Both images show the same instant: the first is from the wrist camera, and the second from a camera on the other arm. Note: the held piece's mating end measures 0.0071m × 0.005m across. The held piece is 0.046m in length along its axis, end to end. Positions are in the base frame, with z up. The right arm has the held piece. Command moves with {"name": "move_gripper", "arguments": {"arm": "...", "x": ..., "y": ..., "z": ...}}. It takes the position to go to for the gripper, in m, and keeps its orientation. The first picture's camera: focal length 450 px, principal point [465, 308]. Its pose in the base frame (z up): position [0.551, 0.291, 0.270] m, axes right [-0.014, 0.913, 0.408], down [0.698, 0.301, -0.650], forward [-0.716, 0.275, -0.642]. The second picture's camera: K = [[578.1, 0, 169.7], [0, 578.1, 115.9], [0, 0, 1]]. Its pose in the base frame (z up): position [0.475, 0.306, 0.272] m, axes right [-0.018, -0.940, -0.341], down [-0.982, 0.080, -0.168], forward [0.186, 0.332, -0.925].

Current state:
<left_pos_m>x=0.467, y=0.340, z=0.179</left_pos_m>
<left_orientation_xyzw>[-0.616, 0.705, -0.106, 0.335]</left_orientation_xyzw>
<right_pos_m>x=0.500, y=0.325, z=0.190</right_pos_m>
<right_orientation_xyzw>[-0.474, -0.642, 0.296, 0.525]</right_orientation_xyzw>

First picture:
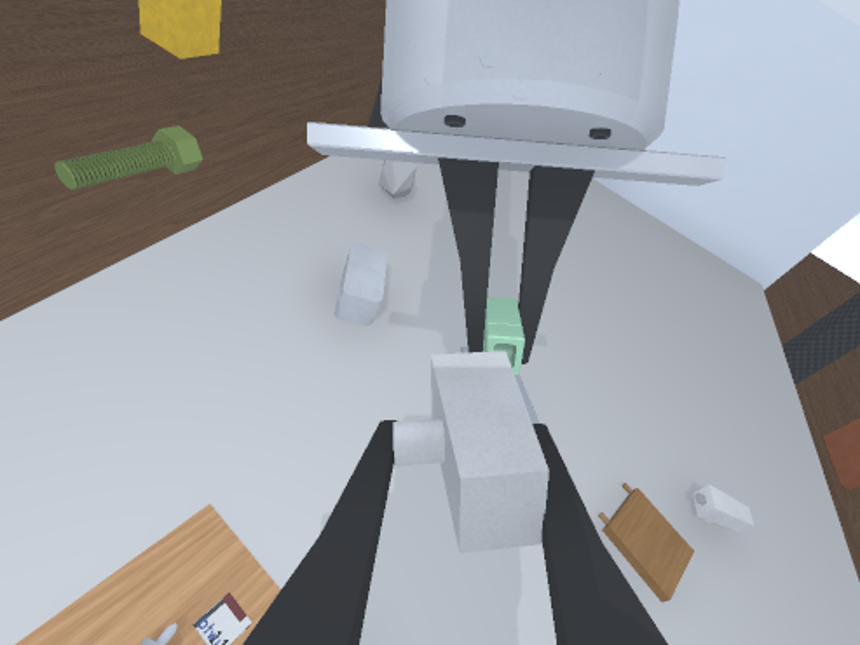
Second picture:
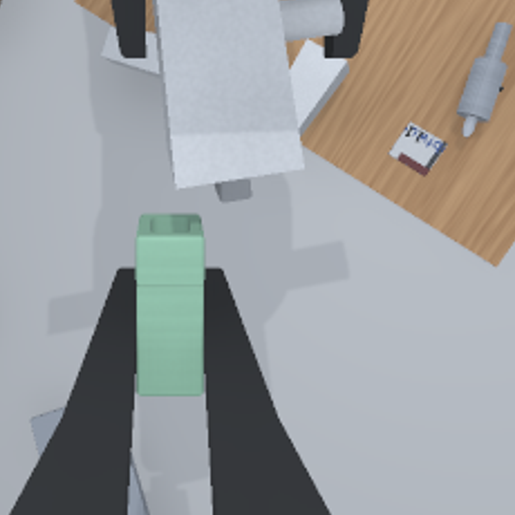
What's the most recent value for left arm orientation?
[-0.616, 0.705, -0.106, 0.335]
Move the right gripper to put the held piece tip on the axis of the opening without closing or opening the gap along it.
{"name": "move_gripper", "arguments": {"arm": "right", "x": 0.499, "y": 0.333, "z": 0.198}}
